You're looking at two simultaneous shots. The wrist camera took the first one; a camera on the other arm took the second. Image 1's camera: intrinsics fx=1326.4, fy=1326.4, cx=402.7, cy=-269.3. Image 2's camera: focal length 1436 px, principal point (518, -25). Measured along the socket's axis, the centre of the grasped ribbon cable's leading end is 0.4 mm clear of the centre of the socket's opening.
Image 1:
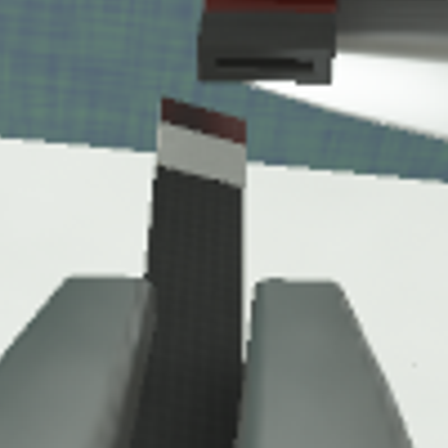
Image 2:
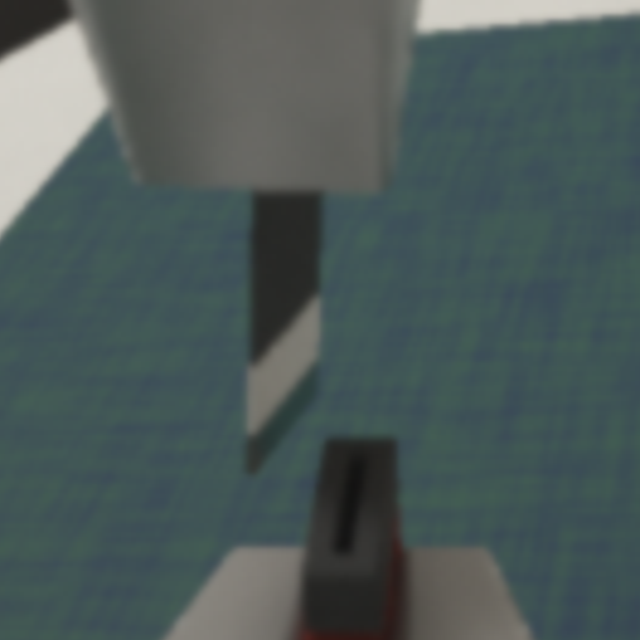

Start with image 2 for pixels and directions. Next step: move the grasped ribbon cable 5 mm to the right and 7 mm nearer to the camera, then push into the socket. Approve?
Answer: No. Tilt the grasped ribbon cable's back end 5° to the left and 6° further from the camera, pivoting on its tip. Turn it 22° anticlockwise, as seen from its back end. Then make that move, and push it straight in.
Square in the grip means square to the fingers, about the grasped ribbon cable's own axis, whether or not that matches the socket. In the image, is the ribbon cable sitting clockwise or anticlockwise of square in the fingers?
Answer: clockwise
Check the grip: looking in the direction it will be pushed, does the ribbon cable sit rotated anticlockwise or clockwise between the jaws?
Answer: It sits rotated clockwise between the jaws.
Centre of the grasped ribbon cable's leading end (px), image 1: (203, 110)
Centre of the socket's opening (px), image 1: (265, 65)
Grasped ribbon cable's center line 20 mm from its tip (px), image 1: (196, 256)
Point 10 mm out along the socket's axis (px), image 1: (256, 139)
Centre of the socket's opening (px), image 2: (350, 499)
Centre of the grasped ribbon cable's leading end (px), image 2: (282, 433)
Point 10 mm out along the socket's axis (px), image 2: (344, 380)
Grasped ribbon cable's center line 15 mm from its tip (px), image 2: (287, 271)
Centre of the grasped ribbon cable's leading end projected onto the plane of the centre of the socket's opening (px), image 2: (282, 438)
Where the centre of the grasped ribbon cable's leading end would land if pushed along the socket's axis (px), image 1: (203, 107)
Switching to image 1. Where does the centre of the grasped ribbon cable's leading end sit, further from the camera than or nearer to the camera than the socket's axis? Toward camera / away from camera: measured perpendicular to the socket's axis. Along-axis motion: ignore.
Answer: Further
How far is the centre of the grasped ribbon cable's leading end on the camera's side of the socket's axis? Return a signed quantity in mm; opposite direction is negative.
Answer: -6
